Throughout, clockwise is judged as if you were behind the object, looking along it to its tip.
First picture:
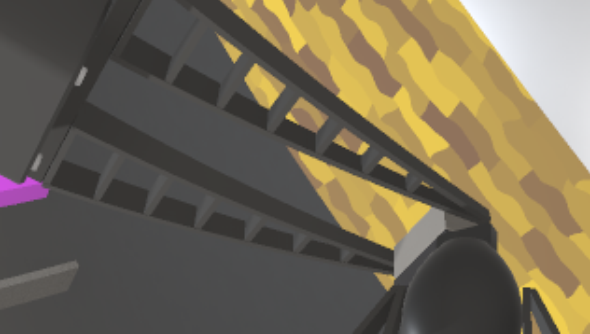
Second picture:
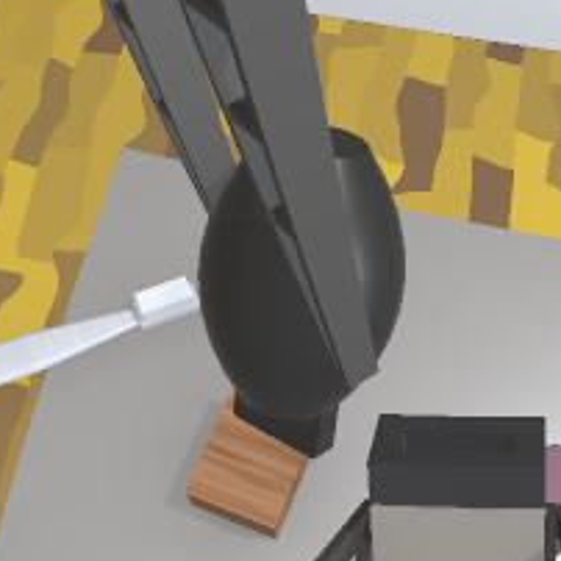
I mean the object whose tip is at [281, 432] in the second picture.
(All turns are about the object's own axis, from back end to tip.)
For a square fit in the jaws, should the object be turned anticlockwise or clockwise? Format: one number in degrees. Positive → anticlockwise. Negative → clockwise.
-24
